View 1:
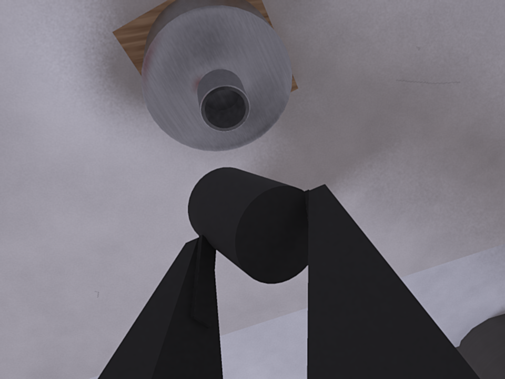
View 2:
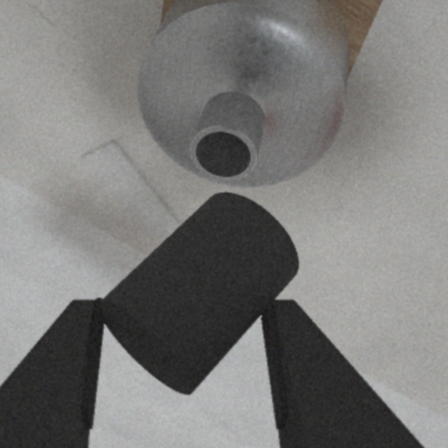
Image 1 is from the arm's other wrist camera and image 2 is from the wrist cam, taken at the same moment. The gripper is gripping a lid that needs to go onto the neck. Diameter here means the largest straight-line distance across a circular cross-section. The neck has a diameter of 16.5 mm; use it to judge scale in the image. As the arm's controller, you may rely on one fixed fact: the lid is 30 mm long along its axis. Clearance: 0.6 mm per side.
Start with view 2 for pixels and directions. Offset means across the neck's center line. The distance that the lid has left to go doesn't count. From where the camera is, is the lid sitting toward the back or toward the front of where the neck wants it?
front
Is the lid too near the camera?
Yes
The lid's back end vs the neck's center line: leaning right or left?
Left
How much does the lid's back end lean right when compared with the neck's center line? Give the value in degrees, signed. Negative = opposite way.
-27
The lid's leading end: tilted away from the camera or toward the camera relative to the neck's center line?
Toward
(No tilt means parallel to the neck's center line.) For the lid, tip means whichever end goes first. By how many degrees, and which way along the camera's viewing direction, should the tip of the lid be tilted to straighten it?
11° away from the camera
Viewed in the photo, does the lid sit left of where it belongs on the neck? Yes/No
No
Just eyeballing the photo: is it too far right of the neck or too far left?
It's too far right.
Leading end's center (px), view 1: (224, 205)
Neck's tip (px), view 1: (225, 109)
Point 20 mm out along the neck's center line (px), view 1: (233, 138)
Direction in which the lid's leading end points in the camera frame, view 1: [-0.46, -0.18, 0.87]
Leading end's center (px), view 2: (251, 237)
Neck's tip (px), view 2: (222, 155)
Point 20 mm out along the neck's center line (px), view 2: (206, 211)
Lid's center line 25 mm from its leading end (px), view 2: (162, 329)
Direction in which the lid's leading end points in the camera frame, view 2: [0.66, -0.65, 0.39]
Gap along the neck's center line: 33.7 mm
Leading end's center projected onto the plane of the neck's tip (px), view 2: (273, 132)
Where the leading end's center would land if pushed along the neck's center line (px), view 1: (213, 146)
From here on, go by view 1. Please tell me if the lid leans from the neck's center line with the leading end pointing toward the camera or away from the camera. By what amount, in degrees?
Away, 19°
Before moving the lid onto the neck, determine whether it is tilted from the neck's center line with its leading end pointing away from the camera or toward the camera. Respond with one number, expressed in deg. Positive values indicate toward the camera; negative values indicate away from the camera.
-19
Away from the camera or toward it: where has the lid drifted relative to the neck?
Away from it
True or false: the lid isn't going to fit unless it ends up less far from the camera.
True
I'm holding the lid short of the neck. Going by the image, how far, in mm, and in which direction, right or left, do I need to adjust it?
6.5 mm, right
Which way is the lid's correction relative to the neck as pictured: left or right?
Right
